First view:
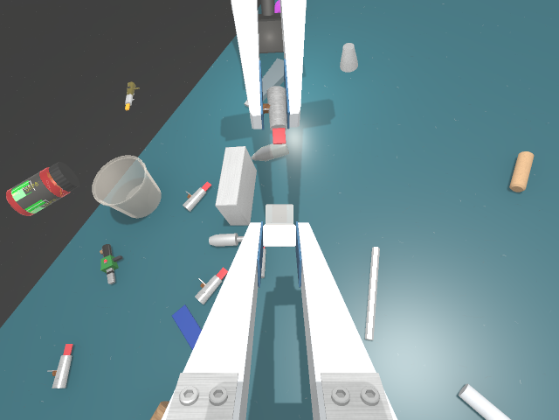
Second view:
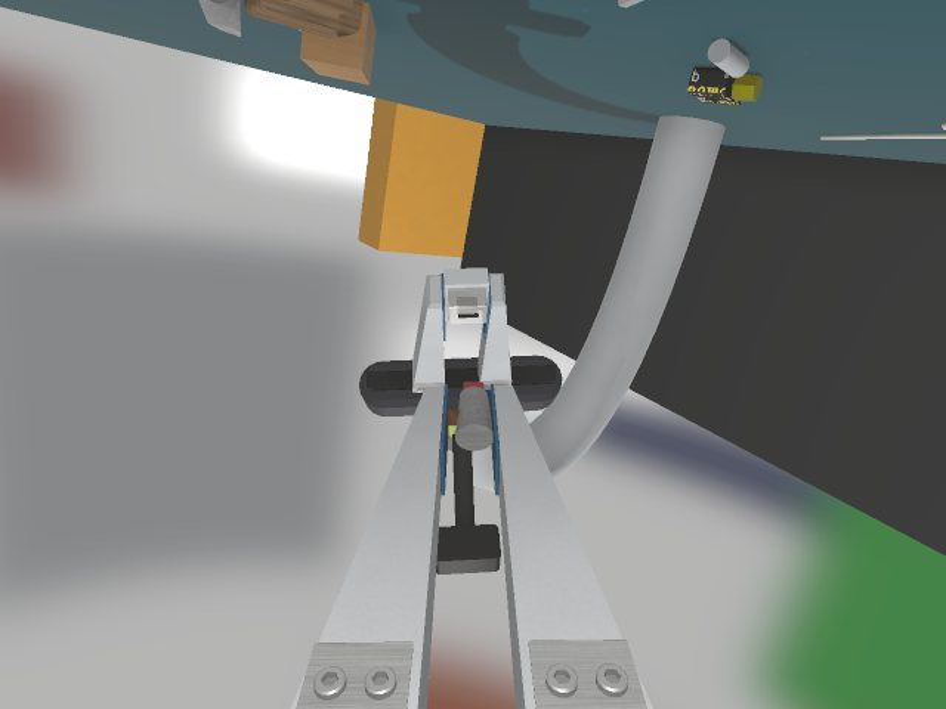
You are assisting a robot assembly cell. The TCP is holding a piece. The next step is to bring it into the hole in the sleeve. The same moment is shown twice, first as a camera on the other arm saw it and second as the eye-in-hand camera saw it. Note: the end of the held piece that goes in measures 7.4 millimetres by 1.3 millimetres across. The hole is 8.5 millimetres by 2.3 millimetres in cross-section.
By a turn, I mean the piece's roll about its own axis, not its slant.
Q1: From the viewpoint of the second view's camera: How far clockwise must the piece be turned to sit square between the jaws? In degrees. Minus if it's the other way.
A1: 0
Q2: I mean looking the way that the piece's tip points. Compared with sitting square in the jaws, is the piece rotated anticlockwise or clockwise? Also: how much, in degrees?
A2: 0 degrees
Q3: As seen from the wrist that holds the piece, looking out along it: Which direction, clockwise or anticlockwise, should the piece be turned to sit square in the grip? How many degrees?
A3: 0 degrees
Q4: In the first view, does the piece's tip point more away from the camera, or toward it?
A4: toward
